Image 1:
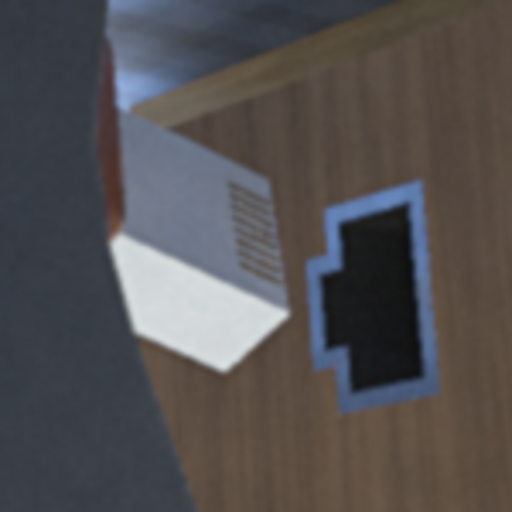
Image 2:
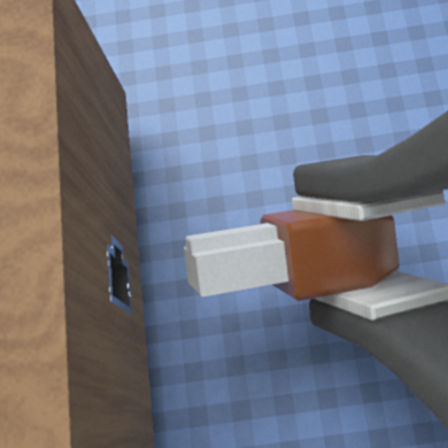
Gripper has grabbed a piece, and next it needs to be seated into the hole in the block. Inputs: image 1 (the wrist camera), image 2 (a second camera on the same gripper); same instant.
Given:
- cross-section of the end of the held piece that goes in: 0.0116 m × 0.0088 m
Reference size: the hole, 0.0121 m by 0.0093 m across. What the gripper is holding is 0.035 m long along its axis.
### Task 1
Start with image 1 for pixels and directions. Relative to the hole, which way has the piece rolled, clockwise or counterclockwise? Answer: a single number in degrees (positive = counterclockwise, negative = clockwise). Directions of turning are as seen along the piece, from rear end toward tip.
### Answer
24.0

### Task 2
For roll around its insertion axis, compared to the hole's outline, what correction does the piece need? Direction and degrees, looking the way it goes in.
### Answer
Clockwise 24.0°

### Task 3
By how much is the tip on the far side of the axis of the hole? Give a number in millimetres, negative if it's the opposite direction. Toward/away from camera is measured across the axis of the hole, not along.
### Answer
0

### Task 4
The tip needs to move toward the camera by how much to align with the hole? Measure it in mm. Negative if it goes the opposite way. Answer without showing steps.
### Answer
0

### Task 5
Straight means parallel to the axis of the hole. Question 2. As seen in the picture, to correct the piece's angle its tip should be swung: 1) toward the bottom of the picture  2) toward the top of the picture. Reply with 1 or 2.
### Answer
2

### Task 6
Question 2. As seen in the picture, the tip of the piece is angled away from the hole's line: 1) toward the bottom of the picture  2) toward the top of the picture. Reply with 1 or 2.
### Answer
1

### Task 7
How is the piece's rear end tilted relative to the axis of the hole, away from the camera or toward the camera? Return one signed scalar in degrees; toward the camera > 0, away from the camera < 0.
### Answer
-9.5

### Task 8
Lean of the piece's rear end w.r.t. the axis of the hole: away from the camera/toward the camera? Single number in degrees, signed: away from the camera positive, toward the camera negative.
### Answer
9.5

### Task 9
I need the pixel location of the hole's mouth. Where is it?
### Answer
(380, 297)

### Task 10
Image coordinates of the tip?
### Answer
(249, 274)

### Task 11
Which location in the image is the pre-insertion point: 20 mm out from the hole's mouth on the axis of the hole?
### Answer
(159, 261)

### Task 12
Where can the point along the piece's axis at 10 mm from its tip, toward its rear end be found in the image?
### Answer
(127, 217)

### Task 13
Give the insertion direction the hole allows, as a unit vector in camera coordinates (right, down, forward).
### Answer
[0.79, 0.23, 0.57]

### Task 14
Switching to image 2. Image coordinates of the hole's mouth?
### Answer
(119, 280)

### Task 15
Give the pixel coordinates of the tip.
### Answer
(191, 270)

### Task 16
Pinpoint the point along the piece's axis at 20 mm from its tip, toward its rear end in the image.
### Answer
(304, 251)

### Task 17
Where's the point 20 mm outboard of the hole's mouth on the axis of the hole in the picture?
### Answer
(237, 263)

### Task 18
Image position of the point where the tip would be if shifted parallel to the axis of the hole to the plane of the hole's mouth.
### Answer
(119, 281)

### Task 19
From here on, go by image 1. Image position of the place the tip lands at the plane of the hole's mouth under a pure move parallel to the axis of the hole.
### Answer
(381, 296)
